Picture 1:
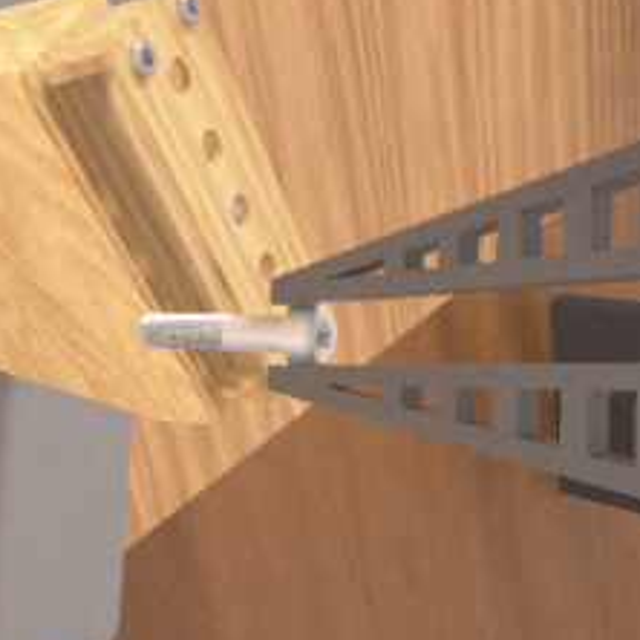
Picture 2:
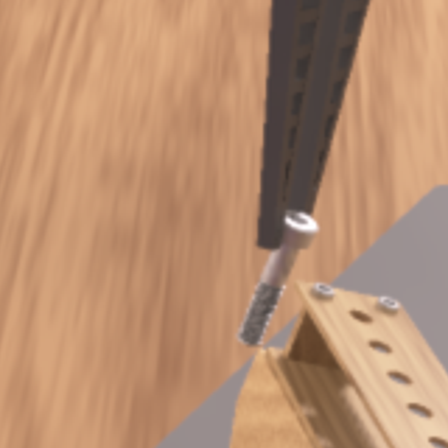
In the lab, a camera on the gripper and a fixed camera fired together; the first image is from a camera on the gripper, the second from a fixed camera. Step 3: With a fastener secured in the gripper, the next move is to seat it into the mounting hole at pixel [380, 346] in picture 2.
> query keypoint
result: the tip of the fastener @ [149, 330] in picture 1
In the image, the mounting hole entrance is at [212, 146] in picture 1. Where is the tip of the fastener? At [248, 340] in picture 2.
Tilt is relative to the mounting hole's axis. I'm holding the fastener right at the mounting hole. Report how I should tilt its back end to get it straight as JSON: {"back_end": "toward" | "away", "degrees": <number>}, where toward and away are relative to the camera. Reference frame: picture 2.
{"back_end": "away", "degrees": 3}
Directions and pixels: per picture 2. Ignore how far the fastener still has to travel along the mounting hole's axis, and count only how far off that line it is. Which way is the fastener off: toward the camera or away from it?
Toward the camera, 28 mm.
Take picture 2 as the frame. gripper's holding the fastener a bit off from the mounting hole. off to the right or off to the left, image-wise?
to the left
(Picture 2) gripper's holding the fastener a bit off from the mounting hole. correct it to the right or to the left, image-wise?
to the right
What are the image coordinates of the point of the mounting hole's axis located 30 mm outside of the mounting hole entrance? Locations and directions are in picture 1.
[362, 118]
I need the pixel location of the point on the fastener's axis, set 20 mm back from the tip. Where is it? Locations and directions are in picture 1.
[251, 333]
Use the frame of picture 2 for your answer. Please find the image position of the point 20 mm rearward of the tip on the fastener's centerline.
[279, 267]
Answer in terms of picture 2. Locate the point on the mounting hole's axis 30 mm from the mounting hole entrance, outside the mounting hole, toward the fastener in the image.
[428, 237]
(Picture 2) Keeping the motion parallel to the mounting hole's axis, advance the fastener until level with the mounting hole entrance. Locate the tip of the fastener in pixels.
[247, 341]
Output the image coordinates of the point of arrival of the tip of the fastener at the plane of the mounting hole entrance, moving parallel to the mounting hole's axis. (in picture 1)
[148, 330]
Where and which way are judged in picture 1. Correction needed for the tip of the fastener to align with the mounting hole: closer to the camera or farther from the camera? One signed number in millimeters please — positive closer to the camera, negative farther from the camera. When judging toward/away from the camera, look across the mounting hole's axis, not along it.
-25
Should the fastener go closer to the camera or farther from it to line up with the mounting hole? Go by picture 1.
Farther
